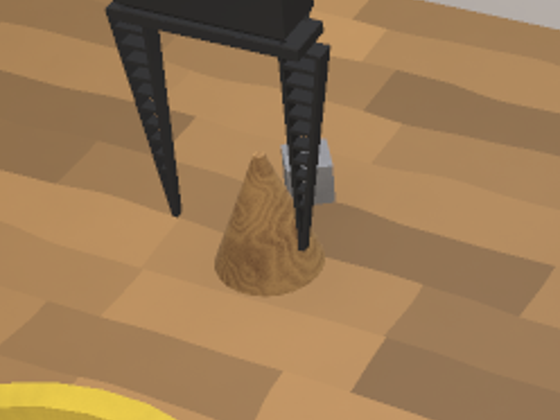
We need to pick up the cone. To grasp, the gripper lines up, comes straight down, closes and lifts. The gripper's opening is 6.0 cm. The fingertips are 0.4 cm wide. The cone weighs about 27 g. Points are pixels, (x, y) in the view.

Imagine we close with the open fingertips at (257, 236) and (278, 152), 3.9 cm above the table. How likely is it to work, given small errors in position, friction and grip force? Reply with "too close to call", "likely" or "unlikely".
too close to call
